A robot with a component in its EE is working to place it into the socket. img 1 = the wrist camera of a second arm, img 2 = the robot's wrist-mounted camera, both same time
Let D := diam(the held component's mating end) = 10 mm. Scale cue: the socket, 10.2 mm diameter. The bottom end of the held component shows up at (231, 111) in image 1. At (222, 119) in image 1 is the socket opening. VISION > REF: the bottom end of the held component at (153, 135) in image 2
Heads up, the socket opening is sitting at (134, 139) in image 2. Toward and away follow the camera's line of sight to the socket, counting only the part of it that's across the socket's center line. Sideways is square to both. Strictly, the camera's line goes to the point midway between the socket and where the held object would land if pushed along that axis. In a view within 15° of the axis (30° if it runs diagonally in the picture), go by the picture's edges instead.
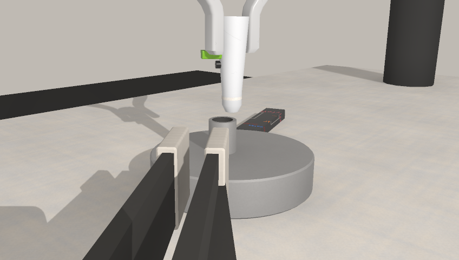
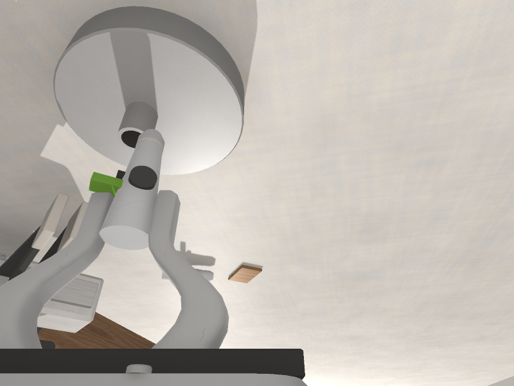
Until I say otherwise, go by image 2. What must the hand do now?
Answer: Move the component 6.3 mm left and 8.1 mm away from the camera. Then slide it straight in.
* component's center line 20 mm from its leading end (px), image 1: (232, 71)
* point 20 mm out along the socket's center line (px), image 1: (222, 78)
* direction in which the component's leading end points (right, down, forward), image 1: [-0.01, 0.96, 0.26]
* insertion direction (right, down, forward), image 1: [-0.01, 0.96, 0.26]
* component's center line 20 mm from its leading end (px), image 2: (142, 174)
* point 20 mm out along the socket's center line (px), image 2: (122, 178)
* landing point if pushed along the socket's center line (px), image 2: (154, 131)
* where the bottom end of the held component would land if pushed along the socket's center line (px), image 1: (231, 115)
